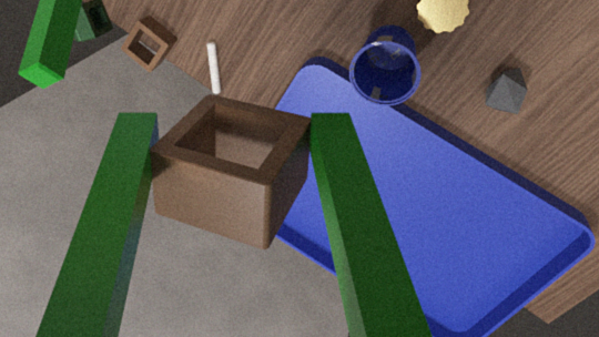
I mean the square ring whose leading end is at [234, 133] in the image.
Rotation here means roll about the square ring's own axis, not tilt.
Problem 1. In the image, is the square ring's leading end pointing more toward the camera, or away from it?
toward
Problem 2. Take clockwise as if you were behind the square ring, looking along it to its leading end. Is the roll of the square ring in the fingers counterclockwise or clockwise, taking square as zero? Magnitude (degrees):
counterclockwise, 25°
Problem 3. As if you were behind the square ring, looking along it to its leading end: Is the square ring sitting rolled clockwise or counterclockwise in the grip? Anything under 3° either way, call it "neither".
counterclockwise
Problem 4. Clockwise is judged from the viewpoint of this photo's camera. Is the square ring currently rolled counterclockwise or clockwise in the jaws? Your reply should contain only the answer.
clockwise
